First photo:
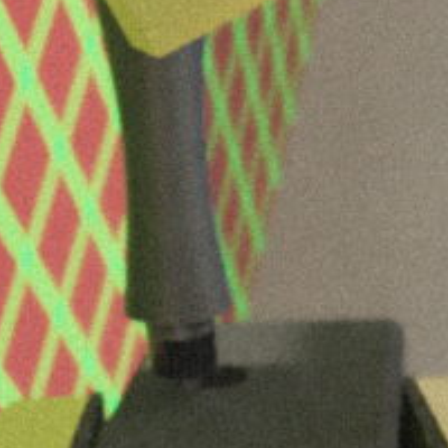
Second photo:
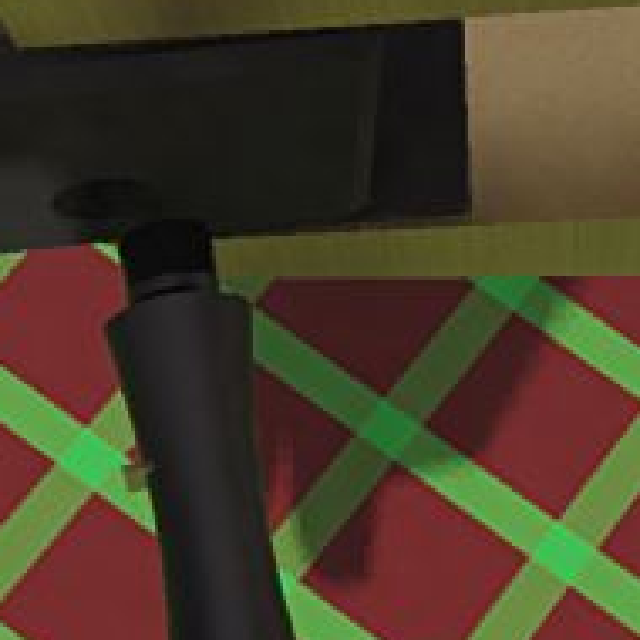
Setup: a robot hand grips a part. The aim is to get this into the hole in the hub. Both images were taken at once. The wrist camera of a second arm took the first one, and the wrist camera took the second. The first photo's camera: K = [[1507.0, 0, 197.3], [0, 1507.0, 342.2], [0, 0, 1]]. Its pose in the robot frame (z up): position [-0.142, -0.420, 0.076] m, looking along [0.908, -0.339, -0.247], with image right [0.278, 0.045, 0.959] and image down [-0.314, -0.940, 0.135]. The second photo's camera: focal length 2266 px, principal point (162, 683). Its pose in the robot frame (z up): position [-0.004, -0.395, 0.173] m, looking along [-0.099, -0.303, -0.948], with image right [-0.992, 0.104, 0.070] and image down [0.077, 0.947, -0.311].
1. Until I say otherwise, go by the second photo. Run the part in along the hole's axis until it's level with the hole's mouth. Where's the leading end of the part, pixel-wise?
(160, 206)
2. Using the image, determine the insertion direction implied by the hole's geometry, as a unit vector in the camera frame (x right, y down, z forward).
[-0.09, -0.98, 0.19]
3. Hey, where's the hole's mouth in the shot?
(106, 201)
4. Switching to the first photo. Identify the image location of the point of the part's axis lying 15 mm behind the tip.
(169, 205)
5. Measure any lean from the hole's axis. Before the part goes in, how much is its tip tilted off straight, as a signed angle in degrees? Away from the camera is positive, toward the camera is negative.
+4°
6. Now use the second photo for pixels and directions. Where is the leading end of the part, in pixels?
(163, 237)
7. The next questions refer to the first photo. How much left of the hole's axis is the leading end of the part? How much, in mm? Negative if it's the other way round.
2
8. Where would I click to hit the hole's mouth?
(209, 375)
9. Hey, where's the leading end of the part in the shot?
(183, 366)
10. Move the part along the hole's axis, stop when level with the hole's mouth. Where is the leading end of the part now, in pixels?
(185, 388)
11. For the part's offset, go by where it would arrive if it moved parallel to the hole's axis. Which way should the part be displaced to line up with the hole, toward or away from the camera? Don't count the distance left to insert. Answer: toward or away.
away
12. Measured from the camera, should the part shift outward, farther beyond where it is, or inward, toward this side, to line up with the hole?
Outward
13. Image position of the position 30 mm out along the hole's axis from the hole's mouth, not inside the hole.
(185, 45)
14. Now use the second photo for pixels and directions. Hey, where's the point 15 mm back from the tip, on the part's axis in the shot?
(200, 455)
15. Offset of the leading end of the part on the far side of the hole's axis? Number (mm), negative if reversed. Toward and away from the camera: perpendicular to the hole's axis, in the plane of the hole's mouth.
2
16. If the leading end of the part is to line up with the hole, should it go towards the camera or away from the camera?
Towards
